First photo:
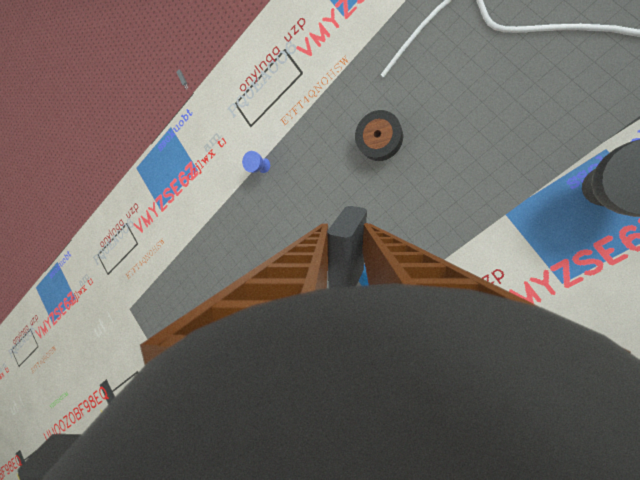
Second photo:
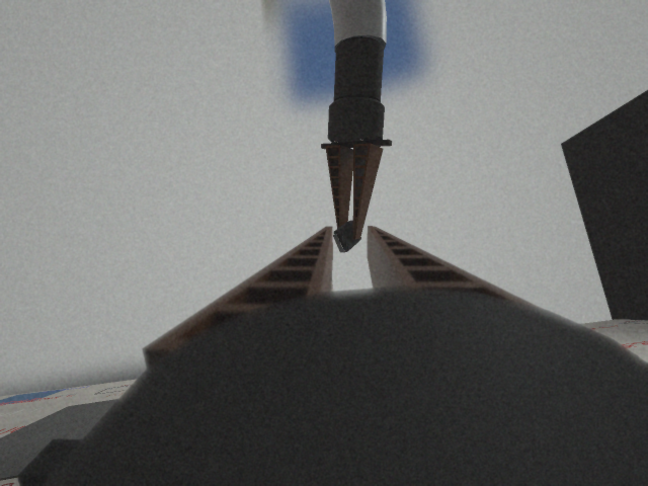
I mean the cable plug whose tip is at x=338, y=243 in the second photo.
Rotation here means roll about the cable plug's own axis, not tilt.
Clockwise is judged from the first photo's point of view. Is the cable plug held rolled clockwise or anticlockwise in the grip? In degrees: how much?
Clockwise, 20°

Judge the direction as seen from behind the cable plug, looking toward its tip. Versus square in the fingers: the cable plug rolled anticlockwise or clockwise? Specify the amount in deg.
Clockwise, 20°

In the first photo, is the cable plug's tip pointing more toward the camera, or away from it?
Away

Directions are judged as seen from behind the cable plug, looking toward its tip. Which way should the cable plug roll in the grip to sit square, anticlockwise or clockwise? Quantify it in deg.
Anticlockwise, 20°
